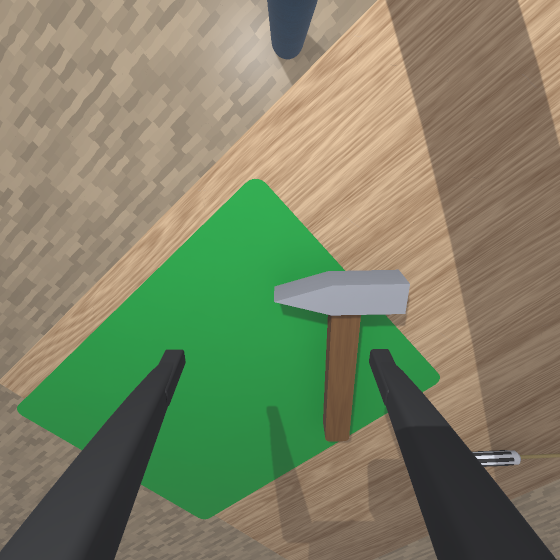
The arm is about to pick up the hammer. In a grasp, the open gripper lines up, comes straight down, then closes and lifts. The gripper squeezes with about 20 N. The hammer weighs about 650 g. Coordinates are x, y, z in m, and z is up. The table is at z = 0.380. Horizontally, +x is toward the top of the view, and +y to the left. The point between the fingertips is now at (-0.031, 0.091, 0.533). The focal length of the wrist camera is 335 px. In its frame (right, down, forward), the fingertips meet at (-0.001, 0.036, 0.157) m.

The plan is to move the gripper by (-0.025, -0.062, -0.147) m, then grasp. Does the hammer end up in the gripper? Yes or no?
No
